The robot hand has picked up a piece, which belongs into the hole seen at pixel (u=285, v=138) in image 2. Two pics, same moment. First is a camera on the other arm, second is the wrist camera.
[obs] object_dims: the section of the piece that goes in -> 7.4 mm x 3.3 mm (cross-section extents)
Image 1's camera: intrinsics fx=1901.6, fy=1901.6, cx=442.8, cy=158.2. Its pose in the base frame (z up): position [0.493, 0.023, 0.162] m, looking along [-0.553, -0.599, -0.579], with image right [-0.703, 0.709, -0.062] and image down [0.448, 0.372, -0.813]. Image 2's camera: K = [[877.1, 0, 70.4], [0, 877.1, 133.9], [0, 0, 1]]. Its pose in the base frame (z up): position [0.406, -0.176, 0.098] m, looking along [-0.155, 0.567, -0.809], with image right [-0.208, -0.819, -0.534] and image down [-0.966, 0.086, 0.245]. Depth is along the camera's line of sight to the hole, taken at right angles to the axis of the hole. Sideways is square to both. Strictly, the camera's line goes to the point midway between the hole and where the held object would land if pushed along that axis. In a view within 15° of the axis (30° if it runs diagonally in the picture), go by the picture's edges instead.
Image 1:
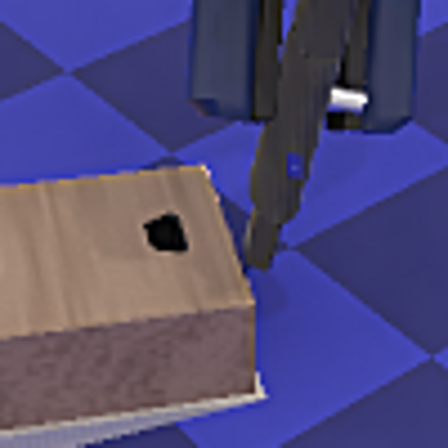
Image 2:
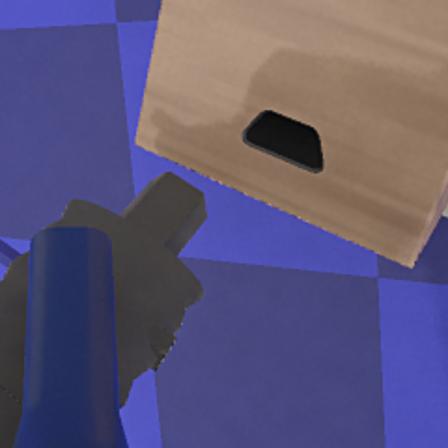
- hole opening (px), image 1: (165, 234)
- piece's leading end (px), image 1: (256, 254)
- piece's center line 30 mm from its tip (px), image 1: (314, 47)
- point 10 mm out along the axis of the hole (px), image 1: (164, 169)
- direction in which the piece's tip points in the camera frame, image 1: [-0.28, 0.84, 0.47]
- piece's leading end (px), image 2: (182, 190)
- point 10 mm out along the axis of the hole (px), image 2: (244, 179)
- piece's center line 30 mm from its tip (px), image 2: (14, 391)
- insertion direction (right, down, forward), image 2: [0.56, -0.36, 0.75]
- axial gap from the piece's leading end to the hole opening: 1 mm
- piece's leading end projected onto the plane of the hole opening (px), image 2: (189, 185)
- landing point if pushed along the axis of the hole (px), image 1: (255, 264)

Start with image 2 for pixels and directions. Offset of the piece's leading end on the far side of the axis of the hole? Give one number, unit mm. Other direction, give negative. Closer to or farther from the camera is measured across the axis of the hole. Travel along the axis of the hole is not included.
13

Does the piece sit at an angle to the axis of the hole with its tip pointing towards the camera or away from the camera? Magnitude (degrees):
towards, 11°

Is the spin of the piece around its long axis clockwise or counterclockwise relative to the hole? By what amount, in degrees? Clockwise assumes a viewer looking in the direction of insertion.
clockwise, 13°

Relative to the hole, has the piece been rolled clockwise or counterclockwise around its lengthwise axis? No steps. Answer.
clockwise

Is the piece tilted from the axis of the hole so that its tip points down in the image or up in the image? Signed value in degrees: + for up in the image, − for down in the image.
6

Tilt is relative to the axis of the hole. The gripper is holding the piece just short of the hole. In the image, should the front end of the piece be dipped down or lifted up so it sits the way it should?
down

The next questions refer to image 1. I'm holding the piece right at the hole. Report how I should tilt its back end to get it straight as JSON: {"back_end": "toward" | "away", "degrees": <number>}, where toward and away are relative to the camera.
{"back_end": "toward", "degrees": 3}

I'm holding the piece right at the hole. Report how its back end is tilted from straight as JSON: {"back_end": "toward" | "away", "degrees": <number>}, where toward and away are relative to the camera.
{"back_end": "away", "degrees": 3}

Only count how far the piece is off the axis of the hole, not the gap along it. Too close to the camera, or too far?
Too close.

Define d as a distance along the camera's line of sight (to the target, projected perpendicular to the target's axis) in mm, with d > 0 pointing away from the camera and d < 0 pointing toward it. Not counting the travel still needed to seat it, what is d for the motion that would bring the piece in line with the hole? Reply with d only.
7
